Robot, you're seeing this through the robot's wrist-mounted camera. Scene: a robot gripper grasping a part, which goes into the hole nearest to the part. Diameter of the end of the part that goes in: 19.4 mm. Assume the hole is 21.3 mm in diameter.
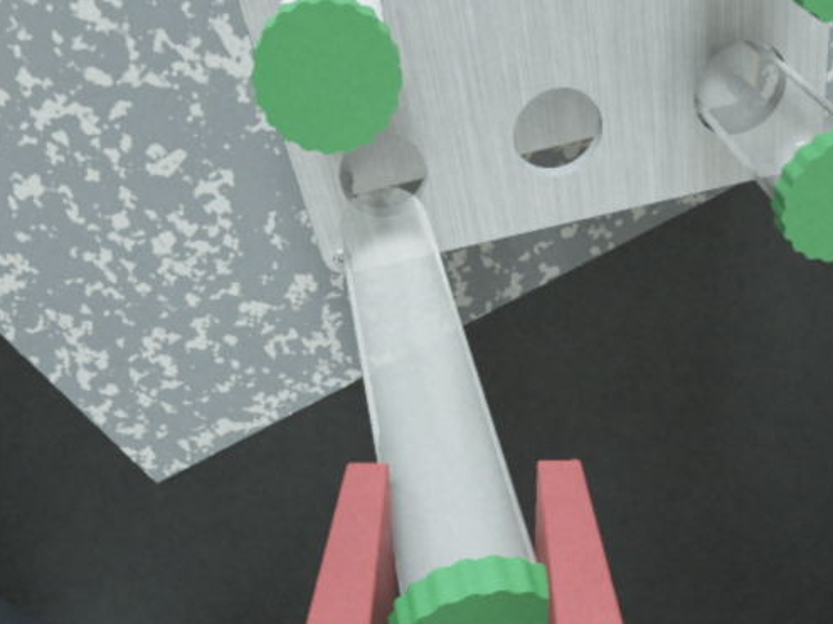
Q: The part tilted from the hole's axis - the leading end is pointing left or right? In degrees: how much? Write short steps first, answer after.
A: Leading end at (383, 226)
50 mm back along its center line: (417, 366)
If it were straight, that would be at (389, 353)
The difference has a component of 26.9 px right
At about 5.68 px/mm, that's 26.9 / 5.68 = 4.7 mm
Its back end leans asin(4.7 / 50) = 5° that way, so its leading end points left
=> left, 5 degrees

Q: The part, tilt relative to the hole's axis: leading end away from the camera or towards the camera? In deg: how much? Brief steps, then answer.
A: If it were straight, the part would be seen about 26° from end-on
It's seen about 30° from end-on
Its back end leans 30 - 26 = 4° away from the camera, so its leading end points towards the camera
=> towards, 4 degrees

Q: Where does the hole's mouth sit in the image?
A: (383, 175)

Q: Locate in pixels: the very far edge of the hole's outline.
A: (385, 216)

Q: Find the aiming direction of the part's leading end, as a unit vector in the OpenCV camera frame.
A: [-0.14, -0.68, 0.72]

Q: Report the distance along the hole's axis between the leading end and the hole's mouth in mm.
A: 28.9 mm

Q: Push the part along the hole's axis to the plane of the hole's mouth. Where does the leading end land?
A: (380, 173)

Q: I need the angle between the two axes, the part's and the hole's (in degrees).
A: 7 degrees
